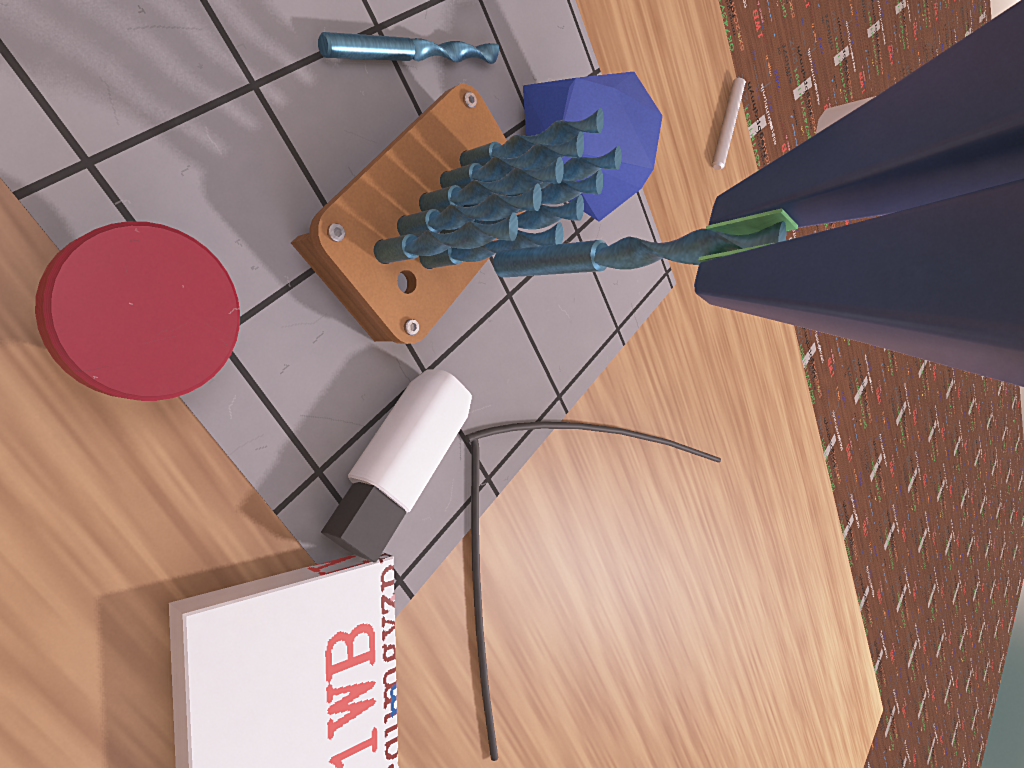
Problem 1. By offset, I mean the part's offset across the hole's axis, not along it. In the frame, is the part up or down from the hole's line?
It's up from the line in the frame.
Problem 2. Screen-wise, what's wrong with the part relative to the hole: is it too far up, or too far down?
It's too far up on the screen.
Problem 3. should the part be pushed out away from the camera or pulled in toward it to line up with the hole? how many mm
pushed out away from the camera, 2 mm
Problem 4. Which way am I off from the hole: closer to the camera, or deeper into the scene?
Closer to the camera.
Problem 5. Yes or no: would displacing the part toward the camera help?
No
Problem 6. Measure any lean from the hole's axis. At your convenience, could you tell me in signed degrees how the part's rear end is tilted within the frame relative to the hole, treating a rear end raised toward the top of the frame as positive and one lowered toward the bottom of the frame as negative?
-2°
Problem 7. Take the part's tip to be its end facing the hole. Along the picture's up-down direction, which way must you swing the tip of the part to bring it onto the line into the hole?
Downward
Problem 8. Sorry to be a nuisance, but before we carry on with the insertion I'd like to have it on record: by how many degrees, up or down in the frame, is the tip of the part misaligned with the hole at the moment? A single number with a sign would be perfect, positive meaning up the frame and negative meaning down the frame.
+2°
